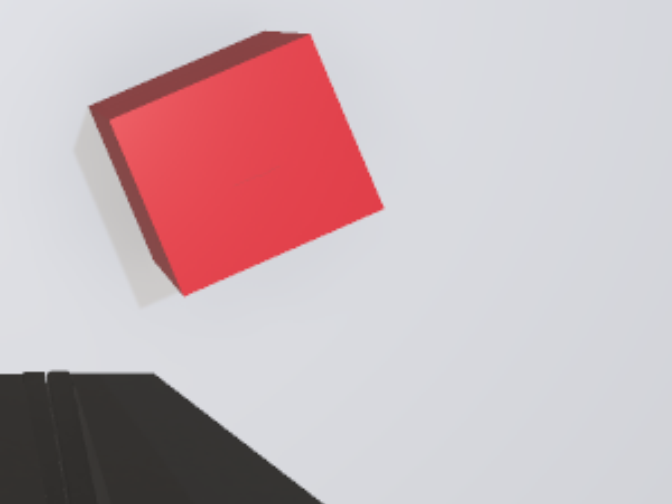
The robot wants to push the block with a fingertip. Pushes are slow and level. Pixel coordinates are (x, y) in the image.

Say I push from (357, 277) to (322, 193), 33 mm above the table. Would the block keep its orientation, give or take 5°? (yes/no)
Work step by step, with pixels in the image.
In the image, it goes mostly up.
The center of mass is at (226, 154). Projected to the push's height, it's at (242, 162).
The push's line passes right of the center of mass.
Pushing up, right of the center of mass, turns it counterclockwise.
Answer: no
